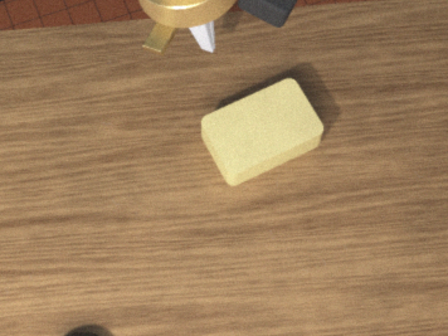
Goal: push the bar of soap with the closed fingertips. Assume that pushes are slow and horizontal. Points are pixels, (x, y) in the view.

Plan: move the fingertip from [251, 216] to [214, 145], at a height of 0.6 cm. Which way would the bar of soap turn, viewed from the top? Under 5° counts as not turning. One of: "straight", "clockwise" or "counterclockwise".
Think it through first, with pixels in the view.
In the view, it goes mostly up.
The center of mass is at [261, 131].
The push's line passes left of the center of mass.
Pushing up, left of the center of mass, turns it clockwise.
Answer: clockwise
